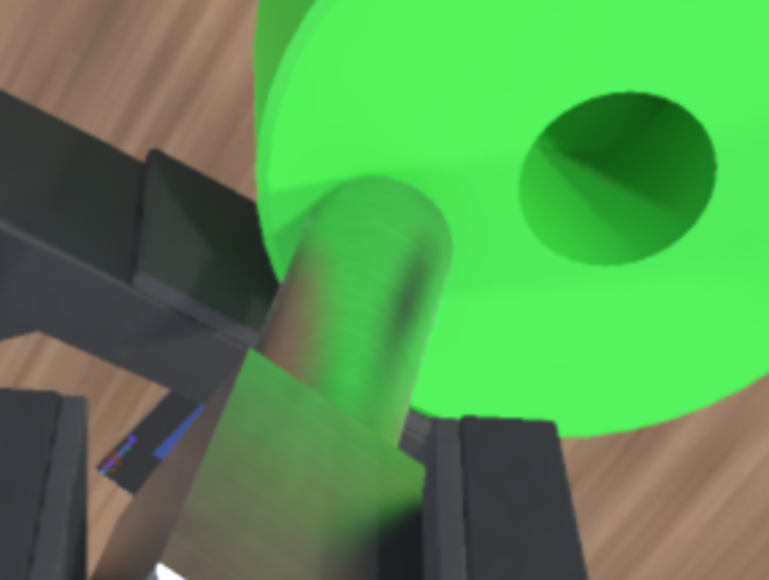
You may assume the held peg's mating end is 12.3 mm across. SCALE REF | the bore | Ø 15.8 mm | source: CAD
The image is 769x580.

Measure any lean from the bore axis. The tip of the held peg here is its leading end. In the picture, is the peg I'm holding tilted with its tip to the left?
No
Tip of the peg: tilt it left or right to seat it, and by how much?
Left by 11°
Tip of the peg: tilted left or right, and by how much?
Right by 11°
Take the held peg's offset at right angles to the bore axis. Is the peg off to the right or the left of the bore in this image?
The left
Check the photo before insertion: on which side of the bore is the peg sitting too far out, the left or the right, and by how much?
The left, 19.7 mm
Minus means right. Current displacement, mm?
19.7 mm
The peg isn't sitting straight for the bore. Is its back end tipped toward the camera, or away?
Toward
